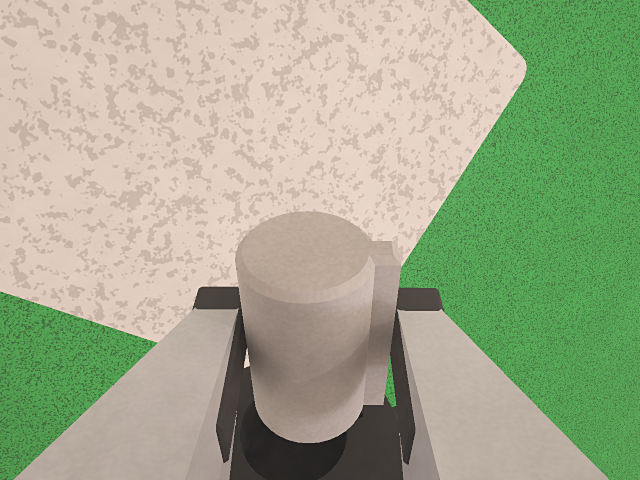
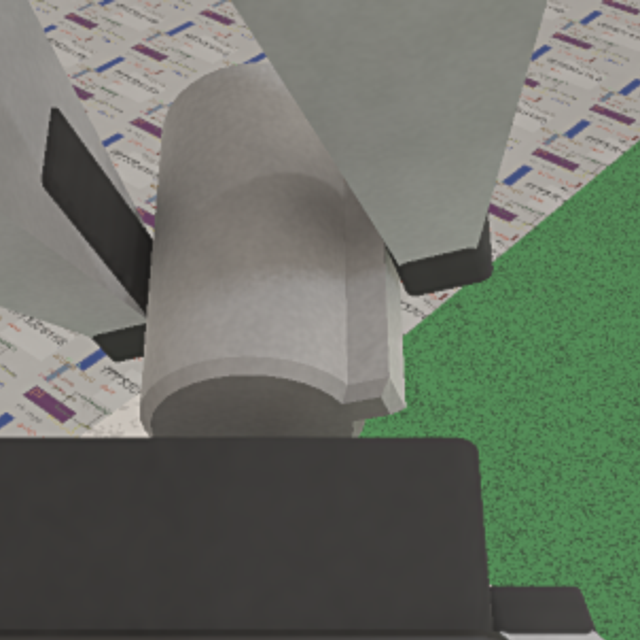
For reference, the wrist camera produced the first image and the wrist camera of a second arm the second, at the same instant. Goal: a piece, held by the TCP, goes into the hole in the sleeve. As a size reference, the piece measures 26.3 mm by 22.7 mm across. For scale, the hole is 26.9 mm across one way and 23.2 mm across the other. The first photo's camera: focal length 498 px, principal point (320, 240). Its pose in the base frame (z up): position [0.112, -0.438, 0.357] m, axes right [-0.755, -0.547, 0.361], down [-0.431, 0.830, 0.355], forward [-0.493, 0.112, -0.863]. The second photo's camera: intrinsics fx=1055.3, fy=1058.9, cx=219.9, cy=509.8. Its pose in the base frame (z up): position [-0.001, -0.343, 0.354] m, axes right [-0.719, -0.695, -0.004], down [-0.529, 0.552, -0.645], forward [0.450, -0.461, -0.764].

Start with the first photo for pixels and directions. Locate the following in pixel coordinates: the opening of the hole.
(293, 429)
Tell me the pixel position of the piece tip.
(309, 395)
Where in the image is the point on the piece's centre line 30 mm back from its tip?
(306, 290)
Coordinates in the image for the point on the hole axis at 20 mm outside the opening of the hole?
(291, 383)
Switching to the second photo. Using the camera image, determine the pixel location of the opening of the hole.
(207, 509)
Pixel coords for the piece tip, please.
(251, 430)
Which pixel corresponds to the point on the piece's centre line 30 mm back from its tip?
(258, 197)
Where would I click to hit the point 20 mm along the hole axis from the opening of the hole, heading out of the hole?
(208, 322)
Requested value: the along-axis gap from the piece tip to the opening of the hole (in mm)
8.8 mm
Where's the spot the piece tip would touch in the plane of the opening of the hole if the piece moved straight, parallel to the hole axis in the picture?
(252, 514)
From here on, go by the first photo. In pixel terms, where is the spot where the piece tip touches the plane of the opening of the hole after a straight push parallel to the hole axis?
(309, 414)
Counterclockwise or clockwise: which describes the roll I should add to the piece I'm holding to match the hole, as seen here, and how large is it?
Counterclockwise, 24°.
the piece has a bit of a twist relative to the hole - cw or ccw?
cw
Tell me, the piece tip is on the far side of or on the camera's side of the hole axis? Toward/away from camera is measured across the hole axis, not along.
far side
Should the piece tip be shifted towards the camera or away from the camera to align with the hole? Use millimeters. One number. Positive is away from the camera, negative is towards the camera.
-3.1
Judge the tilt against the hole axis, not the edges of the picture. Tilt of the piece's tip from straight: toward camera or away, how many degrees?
Toward, 8°
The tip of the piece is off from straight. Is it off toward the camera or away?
toward
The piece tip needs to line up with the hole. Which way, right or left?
left
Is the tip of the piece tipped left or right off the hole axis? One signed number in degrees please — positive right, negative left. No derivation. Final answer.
1
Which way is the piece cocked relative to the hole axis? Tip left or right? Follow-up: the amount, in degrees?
right, 1°
